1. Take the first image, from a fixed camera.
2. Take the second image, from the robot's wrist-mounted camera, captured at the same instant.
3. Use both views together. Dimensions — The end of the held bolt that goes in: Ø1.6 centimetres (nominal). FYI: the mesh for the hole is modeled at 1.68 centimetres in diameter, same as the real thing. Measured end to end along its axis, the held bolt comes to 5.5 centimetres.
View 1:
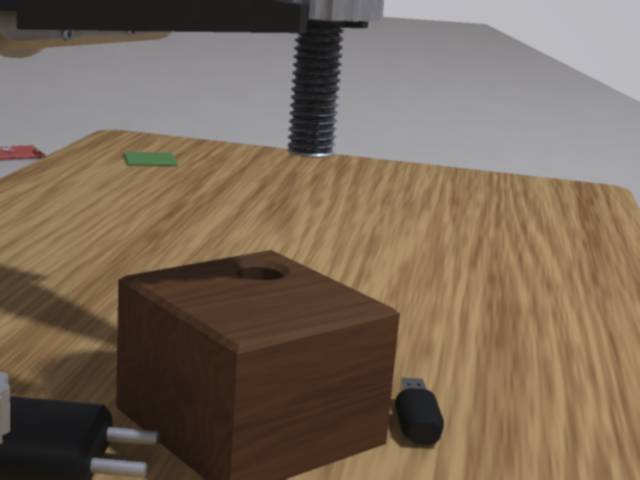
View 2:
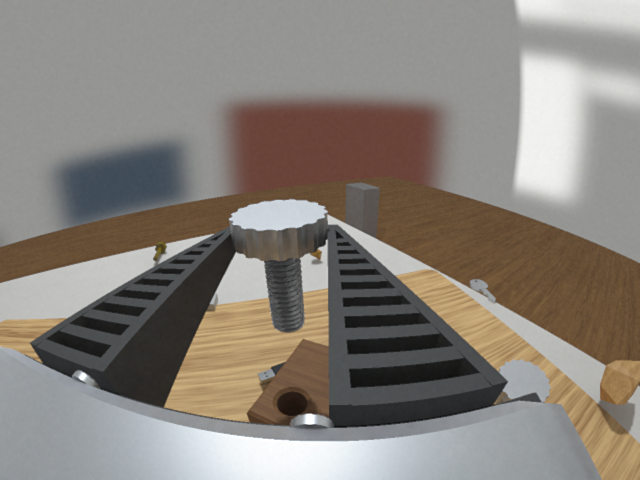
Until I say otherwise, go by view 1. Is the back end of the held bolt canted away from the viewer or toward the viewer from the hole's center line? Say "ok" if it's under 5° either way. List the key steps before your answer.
If it were straight, the held bolt would be seen about 77° from end-on
It's seen about 79° from end-on
Its back end leans 79 - 77 = 2° away from the viewer, so its leading end points toward the viewer
Final answer: ok
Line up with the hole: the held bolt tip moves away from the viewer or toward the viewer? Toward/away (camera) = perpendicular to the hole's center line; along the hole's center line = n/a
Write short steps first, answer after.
View 1: leading end at (310, 153), hole at (259, 269)
View 2: leading end at (288, 322), hole at (291, 401)
Let g be the gap along the axis, d the offset away from view 1's camera, and s the offset to the right in view 1
s ≈ 14.2 mm
In view 1 it looks 38.3 mm out along the axis: 0.94 g + 0.33 d - 0.01 s = 38.3
In view 2 it looks 2.9 mm across the axis (right is positive): -0.95 d - 0.31 s = 2.9
Solving: g = 43.6 mm, d = -7.7 mm
Final answer: away
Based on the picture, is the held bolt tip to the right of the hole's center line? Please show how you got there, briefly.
Leading end at (310, 153), hole at (259, 269)
Gap along the axis ≈ 43.4 mm
Pushed straight in, it lands at (301, 280)
Its miss has a component of 42.1 px to the right
Scale that way ≈ 2.96 px/mm
Offset = 42.1 / 2.96 = 14.2 mm
Final answer: yes
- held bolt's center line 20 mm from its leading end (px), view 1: (315, 91)
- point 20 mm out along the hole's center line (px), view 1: (263, 213)
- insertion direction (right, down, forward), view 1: [-0.07, 0.95, 0.30]
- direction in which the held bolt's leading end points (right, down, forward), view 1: [-0.07, 0.96, 0.28]
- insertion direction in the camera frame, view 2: [0.00, 0.92, 0.39]
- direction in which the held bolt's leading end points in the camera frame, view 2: [0.02, 0.92, 0.40]
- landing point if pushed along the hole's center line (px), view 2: (294, 379)
